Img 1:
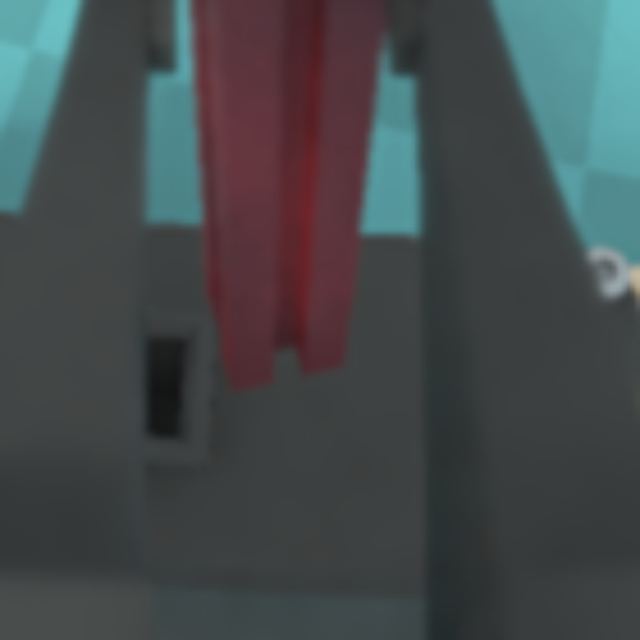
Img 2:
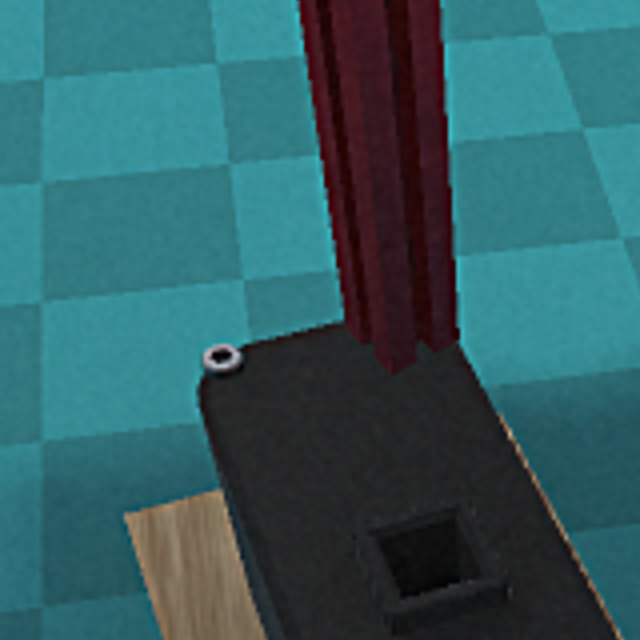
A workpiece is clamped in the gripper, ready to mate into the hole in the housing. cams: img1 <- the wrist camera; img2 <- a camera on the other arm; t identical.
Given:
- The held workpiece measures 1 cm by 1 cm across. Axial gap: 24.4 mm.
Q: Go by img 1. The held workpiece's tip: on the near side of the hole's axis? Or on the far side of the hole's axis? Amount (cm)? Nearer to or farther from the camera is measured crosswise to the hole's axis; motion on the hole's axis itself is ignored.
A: near side, 0.4 cm
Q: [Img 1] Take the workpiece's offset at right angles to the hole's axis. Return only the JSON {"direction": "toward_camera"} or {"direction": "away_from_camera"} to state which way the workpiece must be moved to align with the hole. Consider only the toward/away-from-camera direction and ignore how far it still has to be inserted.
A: {"direction": "away_from_camera"}
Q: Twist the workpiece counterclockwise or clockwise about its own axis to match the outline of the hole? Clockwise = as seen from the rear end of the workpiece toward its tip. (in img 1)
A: clockwise
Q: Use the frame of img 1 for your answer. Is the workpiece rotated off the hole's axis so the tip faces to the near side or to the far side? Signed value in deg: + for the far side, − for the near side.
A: -1
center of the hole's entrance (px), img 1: (128, 380)
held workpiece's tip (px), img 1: (274, 328)
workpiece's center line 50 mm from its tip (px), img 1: (281, 20)
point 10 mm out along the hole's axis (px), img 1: (125, 345)
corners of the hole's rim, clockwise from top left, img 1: (78, 326), (187, 333), (179, 436), (68, 428)
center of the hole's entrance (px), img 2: (429, 552)
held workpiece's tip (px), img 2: (402, 334)
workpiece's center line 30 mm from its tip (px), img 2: (379, 110)
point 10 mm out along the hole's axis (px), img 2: (424, 500)
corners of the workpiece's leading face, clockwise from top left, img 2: (346, 329), (412, 295), (459, 340), (392, 375)
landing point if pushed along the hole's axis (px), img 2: (417, 476)
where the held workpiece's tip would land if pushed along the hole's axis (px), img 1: (262, 416)
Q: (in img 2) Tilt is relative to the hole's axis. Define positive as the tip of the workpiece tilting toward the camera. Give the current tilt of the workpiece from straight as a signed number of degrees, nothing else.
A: -2
